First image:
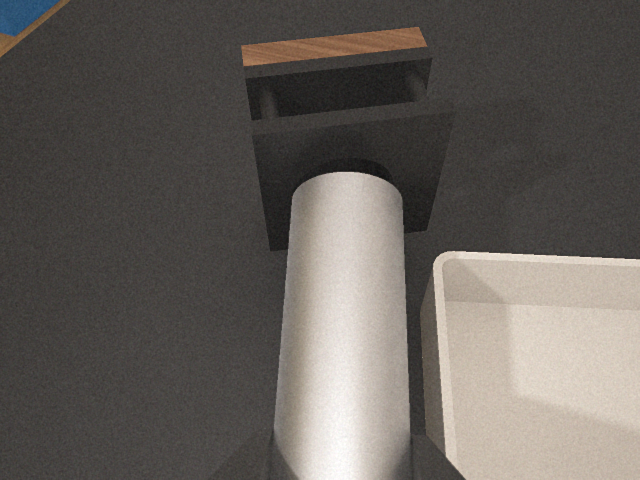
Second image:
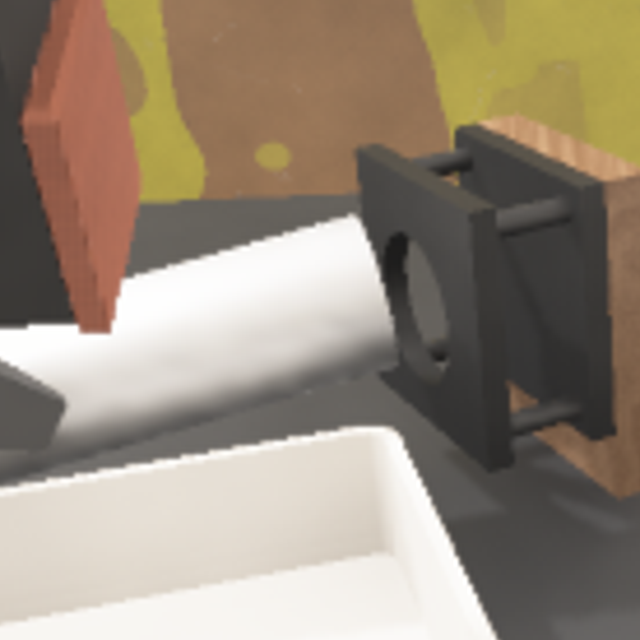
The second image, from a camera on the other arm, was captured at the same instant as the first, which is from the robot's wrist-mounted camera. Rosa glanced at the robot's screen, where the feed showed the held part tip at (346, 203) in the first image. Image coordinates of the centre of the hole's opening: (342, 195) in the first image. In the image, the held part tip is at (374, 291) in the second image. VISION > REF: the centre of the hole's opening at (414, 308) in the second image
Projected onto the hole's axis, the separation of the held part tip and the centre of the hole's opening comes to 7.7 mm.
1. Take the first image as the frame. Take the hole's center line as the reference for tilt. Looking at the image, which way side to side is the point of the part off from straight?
Right
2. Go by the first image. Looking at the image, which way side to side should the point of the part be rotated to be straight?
Left
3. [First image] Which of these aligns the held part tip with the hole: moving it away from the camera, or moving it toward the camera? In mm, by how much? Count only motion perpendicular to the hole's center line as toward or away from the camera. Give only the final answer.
5.3 mm away
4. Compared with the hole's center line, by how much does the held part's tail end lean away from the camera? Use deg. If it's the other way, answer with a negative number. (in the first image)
5.4
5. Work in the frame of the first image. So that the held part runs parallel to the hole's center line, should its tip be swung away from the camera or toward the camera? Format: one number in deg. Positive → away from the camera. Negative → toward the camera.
5.4
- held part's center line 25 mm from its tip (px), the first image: (345, 288)
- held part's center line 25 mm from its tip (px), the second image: (248, 327)
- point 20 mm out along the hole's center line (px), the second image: (318, 332)
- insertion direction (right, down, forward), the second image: [0.89, -0.24, 0.38]
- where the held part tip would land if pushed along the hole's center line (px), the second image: (411, 282)
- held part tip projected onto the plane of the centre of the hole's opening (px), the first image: (342, 182)
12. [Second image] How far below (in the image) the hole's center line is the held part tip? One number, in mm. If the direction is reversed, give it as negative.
-5.0
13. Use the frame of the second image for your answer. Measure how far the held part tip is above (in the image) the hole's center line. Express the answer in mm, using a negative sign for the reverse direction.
5.0
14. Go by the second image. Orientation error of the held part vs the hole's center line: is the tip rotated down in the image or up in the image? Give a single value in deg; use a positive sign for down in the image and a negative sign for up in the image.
-2.4
